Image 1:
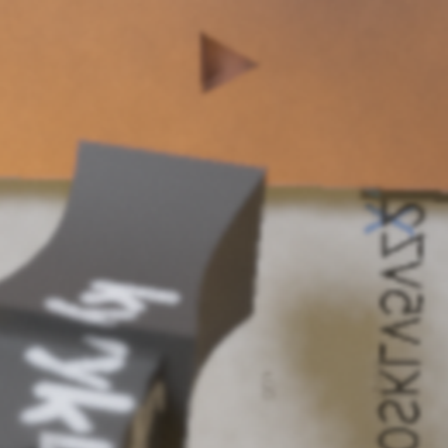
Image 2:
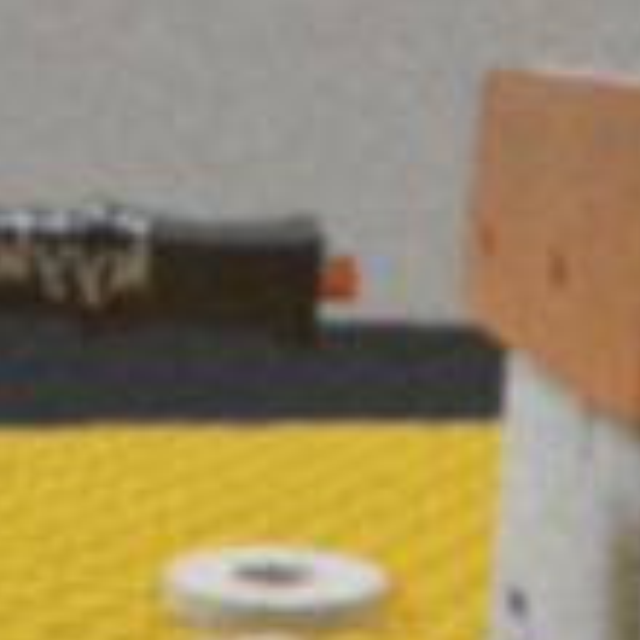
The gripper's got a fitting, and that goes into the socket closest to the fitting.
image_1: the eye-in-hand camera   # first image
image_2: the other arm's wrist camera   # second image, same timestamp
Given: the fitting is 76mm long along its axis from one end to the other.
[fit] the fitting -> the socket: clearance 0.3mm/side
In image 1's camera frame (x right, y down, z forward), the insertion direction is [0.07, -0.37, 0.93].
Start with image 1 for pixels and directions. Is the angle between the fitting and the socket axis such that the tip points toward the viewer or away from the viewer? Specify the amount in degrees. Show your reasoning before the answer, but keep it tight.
Tip at [180, 204]
30 mm back along its center line: [91, 374]
If it were straight, that would be at [119, 374]
The difference has a component of 9.6 px away from the viewer
At about 11.11 px/mm, that's 9.6 / 11.11 = 0.9 mm
Its back end leans asin(0.9 / 30) = 2° that way, so its tip points toward the viewer
Final answer: 2° toward

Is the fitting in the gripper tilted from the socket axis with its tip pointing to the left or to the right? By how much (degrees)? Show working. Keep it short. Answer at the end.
Tip at [180, 204]
30 mm back along its center line: [91, 374]
If it were straight, that would be at [119, 374]
The difference has a component of 26.4 px to the left
At about 13.12 px/mm, that's 26.4 / 13.12 = 2.0 mm
Its back end leans asin(2.0 / 30) = 4° that way, so its tip points to the right
Final answer: 4° right

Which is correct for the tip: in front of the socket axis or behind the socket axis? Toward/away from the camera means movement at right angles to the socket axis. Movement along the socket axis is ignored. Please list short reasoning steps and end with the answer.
Image 1: tip at [180, 204], socket at [220, 64]
Image 2: tip at [355, 283], socket at [558, 270]
Let g be the gap along the axis, d the offset away from image 1's camera, and s the offset to the right in image 1
s ≈ 1.0 mm
In image 1 it looks 13.7 mm out along the axis: 0.37 g + 0.93 d - 0.01 s = 13.7
In image 2 it looks 27.2 mm out along the axis: 0.96 g + 0.12 d - 0.25 s = 27.2
Solving: g = 28.2 mm, d = 3.5 mm
Final answer: behind
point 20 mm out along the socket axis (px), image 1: [193, 135]
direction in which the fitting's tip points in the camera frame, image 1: [0.14, -0.37, 0.92]
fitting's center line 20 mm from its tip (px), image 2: [200, 273]
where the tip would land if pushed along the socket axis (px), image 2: [555, 295]
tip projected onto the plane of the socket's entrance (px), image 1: [219, 94]

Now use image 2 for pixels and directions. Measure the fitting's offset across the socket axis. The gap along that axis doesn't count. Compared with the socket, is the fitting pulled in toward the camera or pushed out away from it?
Pushed out

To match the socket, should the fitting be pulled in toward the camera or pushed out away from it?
Pulled in

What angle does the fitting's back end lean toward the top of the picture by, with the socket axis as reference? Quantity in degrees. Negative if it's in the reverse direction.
0
